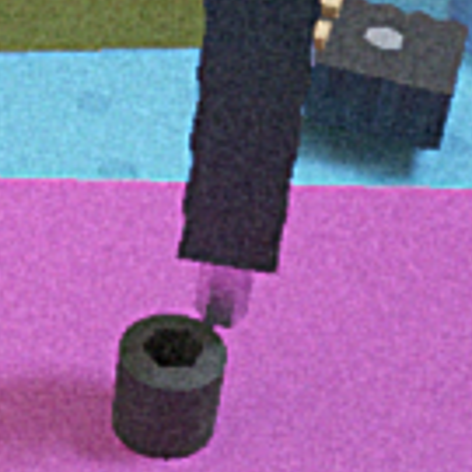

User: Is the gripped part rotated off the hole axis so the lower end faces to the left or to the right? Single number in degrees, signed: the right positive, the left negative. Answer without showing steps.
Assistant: 0.0
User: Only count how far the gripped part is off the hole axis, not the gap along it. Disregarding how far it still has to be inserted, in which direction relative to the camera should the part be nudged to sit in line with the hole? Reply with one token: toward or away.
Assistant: toward
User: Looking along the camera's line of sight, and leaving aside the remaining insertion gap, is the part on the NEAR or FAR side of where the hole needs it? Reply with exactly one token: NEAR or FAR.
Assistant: FAR
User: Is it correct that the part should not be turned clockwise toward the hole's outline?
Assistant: Yes
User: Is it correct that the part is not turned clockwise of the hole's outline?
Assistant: No
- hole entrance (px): (173, 347)
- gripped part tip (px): (220, 312)
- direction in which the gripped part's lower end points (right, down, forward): [0.03, 0.78, 0.62]
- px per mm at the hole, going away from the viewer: 6.9
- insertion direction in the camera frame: [0.03, 0.78, 0.62]
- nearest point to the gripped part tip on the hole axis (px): (175, 331)
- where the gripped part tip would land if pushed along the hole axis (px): (217, 328)
